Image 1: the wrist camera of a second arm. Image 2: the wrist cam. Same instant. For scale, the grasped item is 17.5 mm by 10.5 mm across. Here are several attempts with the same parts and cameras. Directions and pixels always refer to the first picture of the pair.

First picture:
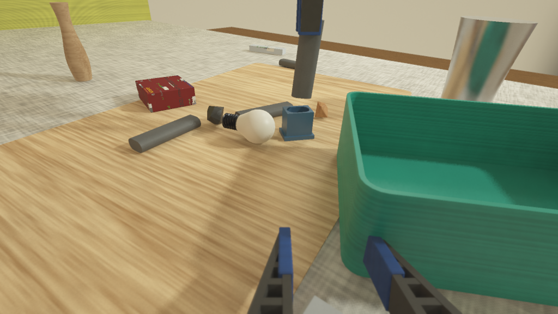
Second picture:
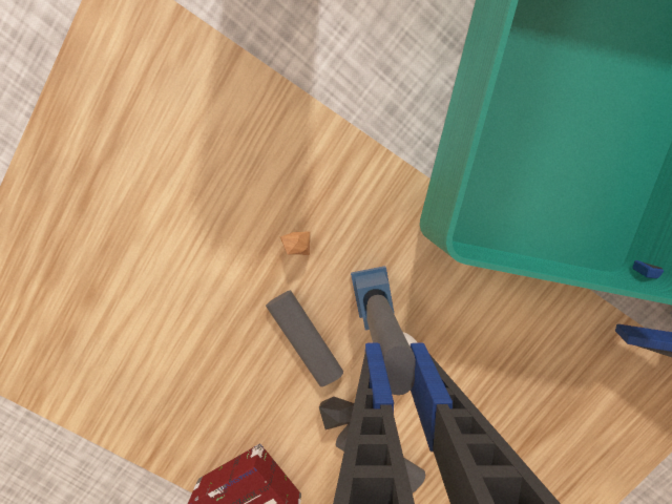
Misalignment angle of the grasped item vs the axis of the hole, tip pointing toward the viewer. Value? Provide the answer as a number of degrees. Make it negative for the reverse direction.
0.4
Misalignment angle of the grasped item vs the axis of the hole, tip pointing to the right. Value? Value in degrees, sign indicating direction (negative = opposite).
-3.9
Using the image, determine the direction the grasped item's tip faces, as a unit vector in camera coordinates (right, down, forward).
[-0.11, 0.85, 0.52]

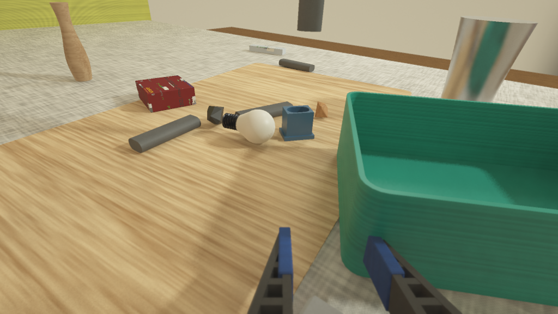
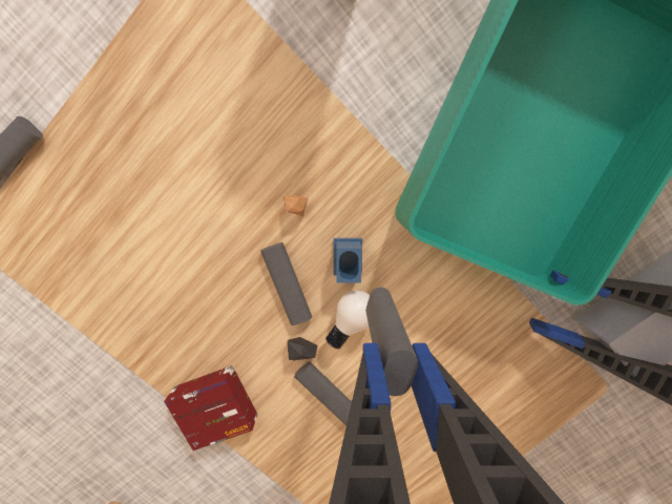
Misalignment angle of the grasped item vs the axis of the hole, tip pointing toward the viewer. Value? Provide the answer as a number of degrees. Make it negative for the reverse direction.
0.0
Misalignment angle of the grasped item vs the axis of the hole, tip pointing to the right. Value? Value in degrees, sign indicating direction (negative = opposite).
0.0
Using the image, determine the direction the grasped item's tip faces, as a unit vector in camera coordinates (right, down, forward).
[-0.04, 0.85, 0.52]

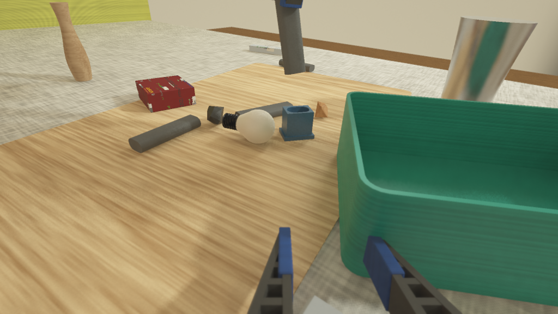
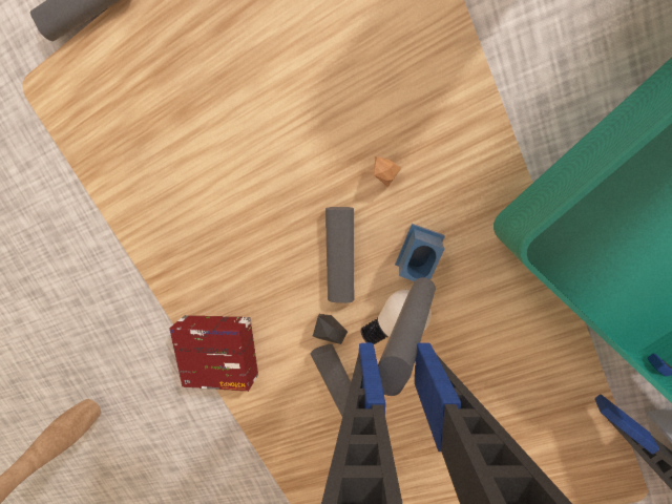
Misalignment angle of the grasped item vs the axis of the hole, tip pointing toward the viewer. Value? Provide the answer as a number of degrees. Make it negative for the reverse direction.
7.0
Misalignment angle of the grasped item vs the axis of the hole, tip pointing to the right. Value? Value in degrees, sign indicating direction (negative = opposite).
10.9
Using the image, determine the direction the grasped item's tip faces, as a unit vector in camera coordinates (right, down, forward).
[0.14, 0.91, 0.40]

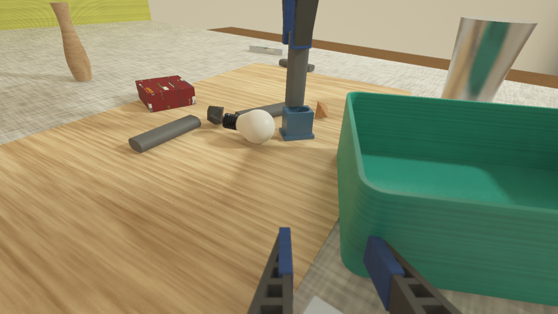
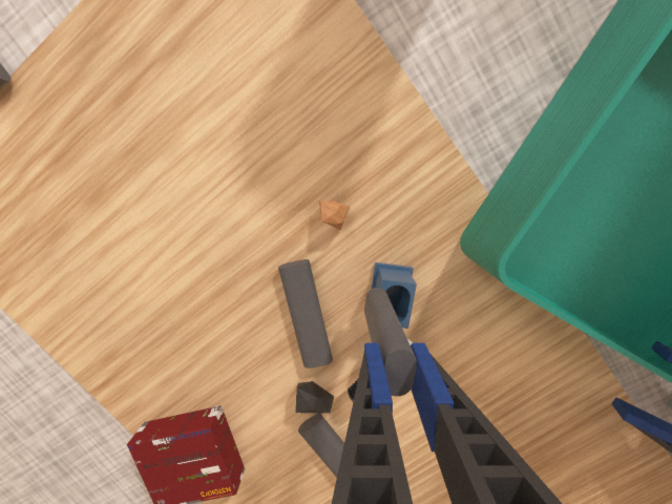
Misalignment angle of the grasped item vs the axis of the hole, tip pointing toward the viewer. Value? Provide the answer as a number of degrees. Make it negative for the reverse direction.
-2.8
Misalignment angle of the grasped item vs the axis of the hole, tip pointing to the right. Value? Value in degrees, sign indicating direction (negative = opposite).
-0.9
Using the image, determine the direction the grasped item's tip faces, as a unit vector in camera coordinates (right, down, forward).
[-0.05, 0.82, 0.56]

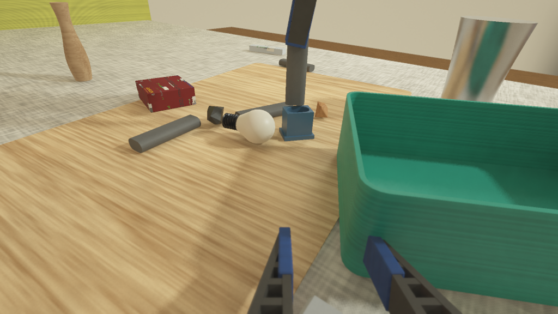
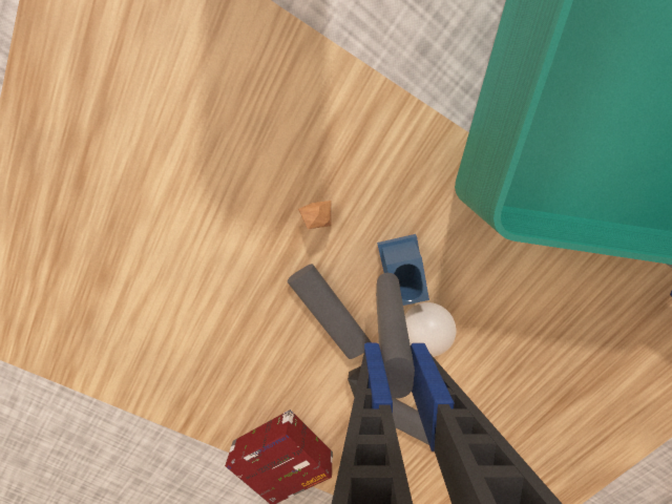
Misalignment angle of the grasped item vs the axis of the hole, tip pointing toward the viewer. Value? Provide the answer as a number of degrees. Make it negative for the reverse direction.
3.0
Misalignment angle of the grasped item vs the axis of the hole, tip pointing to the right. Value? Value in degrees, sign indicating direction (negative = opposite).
0.8
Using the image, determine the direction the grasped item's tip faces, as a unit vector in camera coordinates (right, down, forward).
[-0.03, 0.88, 0.48]
